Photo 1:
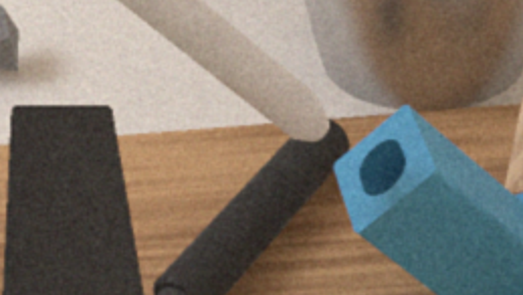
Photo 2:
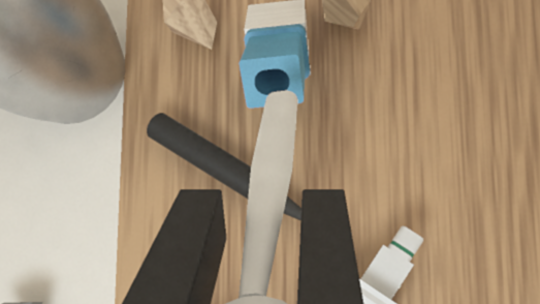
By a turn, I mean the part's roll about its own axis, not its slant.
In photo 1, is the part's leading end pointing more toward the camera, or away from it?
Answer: away
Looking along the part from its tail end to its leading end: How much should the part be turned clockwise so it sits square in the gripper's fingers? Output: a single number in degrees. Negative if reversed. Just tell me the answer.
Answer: 7
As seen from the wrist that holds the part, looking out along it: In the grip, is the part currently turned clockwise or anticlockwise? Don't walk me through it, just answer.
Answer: anticlockwise
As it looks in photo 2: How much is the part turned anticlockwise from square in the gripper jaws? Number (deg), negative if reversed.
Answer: 7
